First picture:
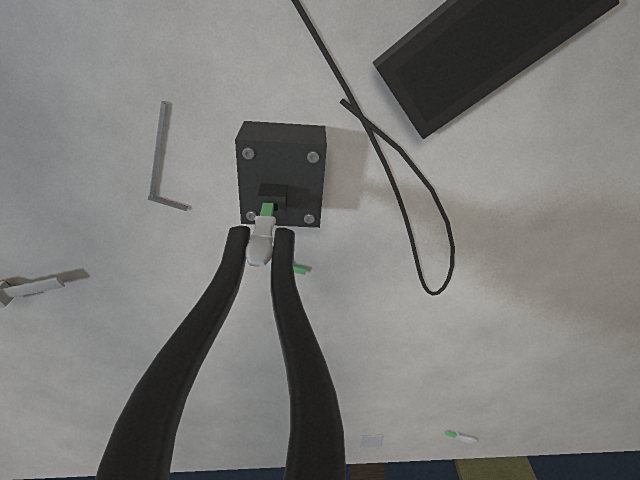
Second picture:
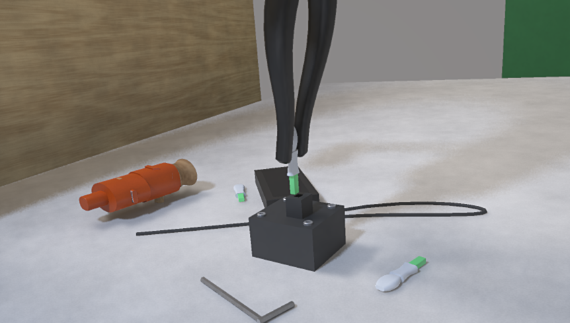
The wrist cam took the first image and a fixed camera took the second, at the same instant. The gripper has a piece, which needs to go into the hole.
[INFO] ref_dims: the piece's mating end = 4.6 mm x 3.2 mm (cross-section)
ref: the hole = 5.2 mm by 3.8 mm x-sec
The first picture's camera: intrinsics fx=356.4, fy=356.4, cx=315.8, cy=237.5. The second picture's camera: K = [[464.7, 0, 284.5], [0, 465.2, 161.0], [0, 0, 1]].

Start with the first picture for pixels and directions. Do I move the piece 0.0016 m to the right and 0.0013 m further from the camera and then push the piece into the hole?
Yes. It's already straight, so go ahead.
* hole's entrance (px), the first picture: [271, 207]
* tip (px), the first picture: [268, 205]
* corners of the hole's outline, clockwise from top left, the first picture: [265, 203], [277, 203], [277, 211], [265, 210]
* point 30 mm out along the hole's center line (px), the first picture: [264, 249]
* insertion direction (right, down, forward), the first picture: [-0.01, -0.59, 0.81]
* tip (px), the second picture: [294, 192]
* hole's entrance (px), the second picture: [298, 195]
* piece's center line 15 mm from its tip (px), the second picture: [293, 167]
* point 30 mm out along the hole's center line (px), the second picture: [295, 144]
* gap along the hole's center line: 0.0018 m
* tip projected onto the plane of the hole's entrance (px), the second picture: [294, 196]
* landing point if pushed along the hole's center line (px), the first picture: [268, 203]
